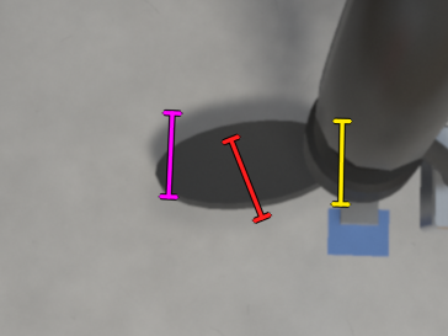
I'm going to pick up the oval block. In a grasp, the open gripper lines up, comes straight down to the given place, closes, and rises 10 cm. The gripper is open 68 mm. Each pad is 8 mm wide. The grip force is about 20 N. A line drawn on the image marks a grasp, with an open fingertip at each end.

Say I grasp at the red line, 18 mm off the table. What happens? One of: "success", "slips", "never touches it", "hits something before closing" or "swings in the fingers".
hits something before closing
